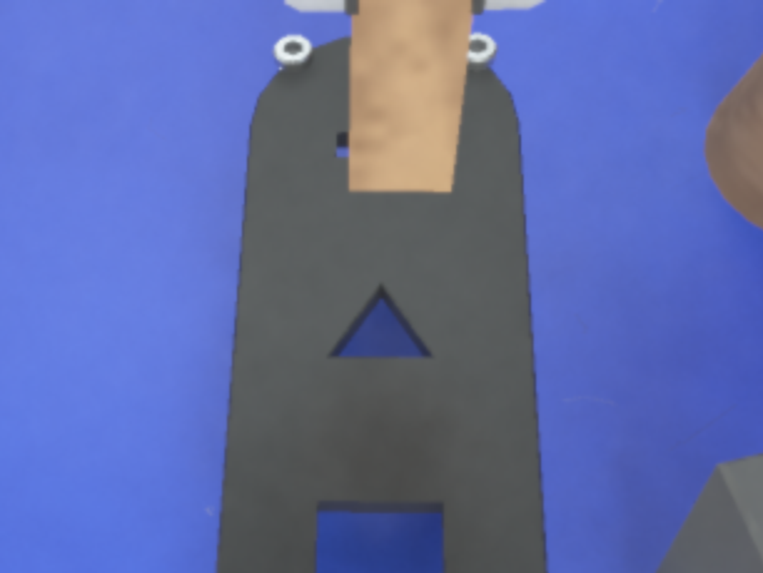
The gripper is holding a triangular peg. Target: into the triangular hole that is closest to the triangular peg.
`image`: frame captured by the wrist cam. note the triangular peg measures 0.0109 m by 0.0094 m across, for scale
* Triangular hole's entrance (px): (381, 331)
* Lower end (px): (399, 172)
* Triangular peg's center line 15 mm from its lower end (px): (407, 50)
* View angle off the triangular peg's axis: 47°
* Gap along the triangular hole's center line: 19 mm
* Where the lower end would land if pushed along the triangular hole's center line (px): (394, 288)
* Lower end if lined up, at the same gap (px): (385, 218)
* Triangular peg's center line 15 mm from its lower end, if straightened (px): (405, 52)
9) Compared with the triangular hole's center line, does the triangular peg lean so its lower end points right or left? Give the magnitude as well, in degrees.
Left, 1°
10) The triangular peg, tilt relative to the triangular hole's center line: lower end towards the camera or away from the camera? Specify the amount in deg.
Towards, 1°
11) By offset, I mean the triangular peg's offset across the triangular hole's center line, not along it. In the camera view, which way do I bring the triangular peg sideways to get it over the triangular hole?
To the left
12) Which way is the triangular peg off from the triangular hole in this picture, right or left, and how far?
Right, 1 mm
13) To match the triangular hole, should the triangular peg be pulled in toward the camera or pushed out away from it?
Pulled in
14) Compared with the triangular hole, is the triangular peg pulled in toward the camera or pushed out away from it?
Pushed out
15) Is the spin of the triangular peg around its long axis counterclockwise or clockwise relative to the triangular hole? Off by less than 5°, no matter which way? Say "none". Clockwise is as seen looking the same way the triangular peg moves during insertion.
none
